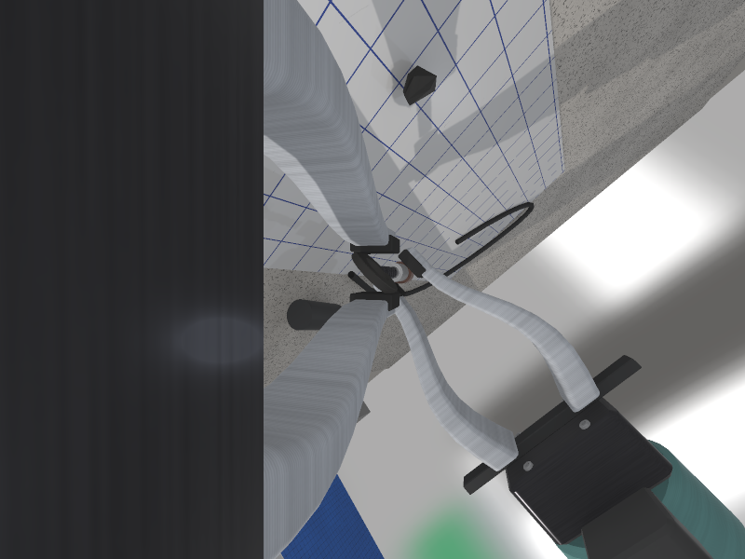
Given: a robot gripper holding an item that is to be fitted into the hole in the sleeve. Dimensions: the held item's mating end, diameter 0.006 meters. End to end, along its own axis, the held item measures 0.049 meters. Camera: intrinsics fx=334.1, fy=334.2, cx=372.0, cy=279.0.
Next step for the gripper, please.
It's lined up and straight, so push it straight in.
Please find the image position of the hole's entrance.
(393, 272)
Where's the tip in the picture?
(392, 272)
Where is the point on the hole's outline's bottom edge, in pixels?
(393, 278)
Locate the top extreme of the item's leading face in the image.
(392, 267)
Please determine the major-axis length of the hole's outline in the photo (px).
12 px
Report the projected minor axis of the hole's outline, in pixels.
12 px
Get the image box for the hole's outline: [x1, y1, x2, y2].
[387, 266, 398, 278]
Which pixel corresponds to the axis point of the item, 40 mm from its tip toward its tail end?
(372, 272)
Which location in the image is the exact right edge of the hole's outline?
(398, 272)
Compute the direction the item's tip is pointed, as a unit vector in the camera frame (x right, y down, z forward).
[0.26, -0.02, 0.97]
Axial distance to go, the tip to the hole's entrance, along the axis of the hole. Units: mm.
Unclear when looking along the axis: roughly 0 to 12 mm. A look from the side would settle it.
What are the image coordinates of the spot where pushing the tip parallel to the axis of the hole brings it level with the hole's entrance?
(393, 272)
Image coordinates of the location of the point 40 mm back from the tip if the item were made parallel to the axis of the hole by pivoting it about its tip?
(372, 272)
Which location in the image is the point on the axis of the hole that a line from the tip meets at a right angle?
(392, 272)
